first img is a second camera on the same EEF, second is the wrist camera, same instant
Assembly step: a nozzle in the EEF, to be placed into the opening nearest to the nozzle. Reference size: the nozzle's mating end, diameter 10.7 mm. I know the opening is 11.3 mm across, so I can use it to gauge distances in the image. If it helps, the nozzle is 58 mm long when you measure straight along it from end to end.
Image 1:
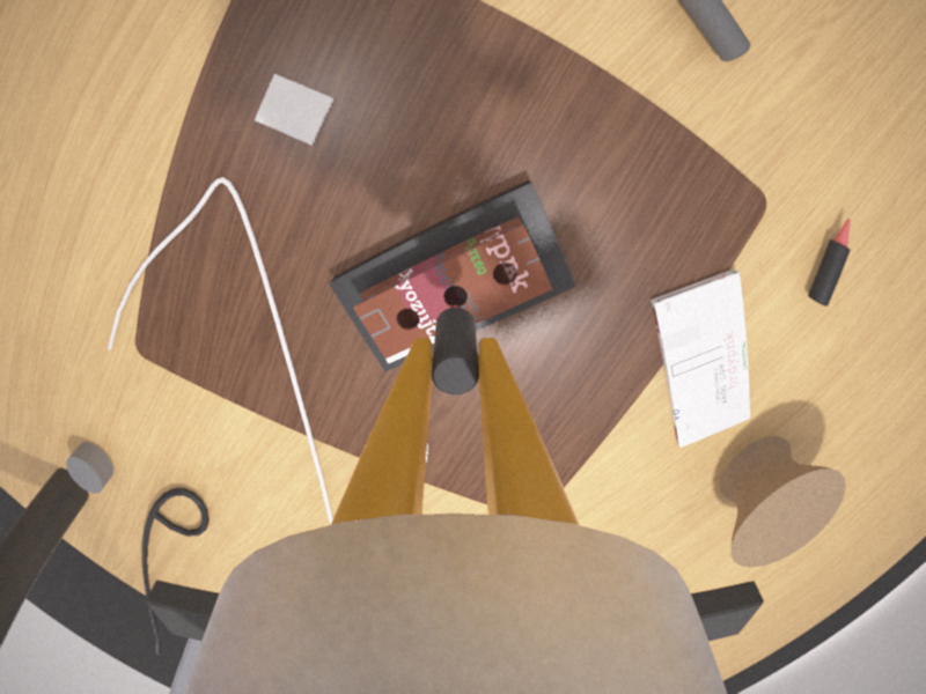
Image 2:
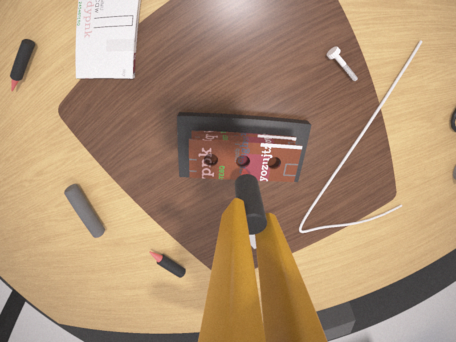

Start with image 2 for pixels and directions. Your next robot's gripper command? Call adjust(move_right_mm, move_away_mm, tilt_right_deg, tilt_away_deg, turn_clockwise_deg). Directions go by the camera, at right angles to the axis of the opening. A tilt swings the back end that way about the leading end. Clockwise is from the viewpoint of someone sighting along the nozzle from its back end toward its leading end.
adjust(0.1, 0.0, 0, 0, 0)

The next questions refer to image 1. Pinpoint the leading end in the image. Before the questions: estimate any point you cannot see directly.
[455, 307]

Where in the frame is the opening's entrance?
[455, 296]

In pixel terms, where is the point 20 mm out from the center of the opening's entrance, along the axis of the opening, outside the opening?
[455, 314]

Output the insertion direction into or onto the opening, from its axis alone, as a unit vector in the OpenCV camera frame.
[-0.01, -0.46, 0.89]

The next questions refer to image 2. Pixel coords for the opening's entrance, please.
[243, 161]

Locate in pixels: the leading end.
[244, 170]

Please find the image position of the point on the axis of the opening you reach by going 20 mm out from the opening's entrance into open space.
[245, 175]

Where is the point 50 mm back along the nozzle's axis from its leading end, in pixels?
[251, 216]

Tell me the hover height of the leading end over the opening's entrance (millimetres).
13.0 mm

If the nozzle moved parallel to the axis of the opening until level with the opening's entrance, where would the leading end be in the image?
[242, 161]

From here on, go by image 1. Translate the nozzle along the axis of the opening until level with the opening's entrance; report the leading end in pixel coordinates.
[455, 296]
